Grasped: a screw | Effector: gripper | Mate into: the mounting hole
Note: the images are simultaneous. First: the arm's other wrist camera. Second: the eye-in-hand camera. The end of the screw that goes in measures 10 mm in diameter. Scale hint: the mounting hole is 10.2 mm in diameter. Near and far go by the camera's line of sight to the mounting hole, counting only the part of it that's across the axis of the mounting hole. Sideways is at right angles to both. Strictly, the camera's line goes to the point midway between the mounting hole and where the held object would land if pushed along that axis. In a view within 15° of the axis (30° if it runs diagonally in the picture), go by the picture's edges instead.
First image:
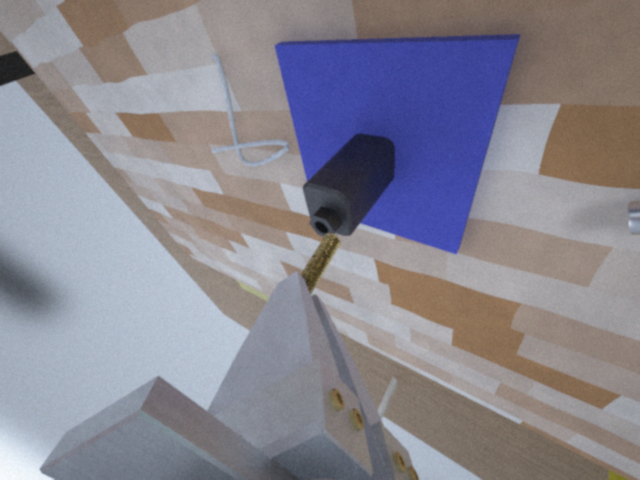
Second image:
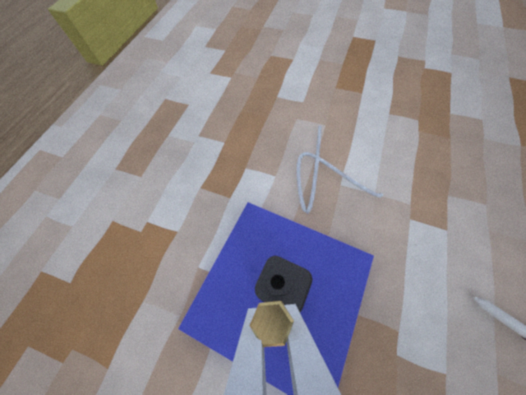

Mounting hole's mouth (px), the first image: (321, 227)
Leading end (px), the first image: (333, 239)
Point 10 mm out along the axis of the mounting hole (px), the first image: (312, 238)
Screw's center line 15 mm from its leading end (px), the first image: (320, 260)
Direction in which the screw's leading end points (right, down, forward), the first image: [0.47, -0.73, 0.49]
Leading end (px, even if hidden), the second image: (280, 314)
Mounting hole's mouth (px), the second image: (277, 281)
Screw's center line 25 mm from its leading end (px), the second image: (277, 317)
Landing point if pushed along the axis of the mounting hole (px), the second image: (279, 314)
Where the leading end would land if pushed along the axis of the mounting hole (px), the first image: (344, 225)
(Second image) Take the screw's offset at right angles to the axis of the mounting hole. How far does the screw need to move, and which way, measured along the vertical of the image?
20.0 mm toward the top
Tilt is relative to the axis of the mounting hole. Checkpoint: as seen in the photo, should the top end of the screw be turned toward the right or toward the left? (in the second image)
right
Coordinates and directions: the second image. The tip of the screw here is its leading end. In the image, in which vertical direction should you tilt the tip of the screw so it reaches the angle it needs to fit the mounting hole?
Down
